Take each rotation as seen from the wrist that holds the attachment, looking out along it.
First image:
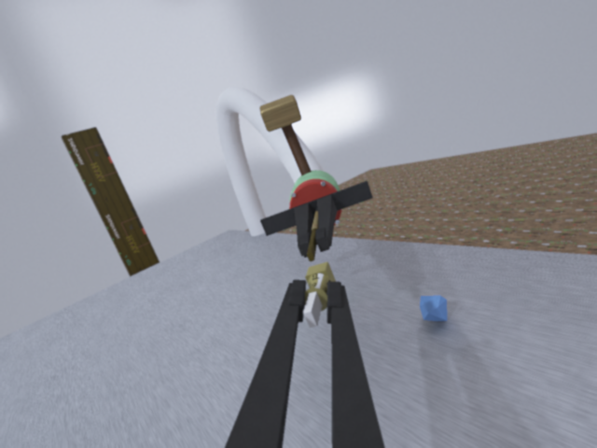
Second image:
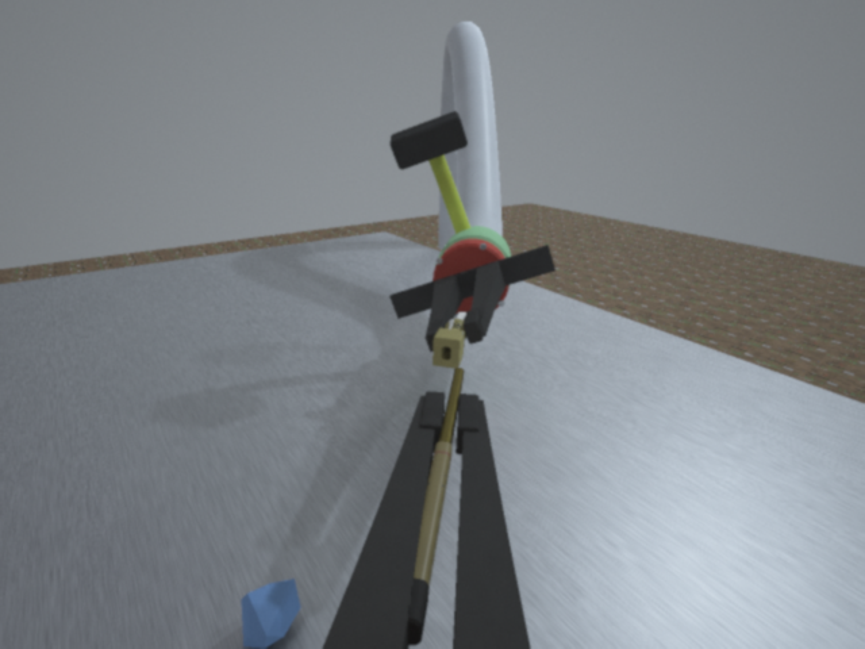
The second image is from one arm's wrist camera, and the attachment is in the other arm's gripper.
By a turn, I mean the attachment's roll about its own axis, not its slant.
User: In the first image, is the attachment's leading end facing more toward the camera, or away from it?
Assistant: Away
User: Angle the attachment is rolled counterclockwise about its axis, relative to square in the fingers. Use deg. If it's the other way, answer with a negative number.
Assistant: 22
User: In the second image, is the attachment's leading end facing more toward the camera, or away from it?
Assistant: Toward
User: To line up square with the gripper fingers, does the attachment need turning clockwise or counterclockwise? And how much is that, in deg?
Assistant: Clockwise, 22°
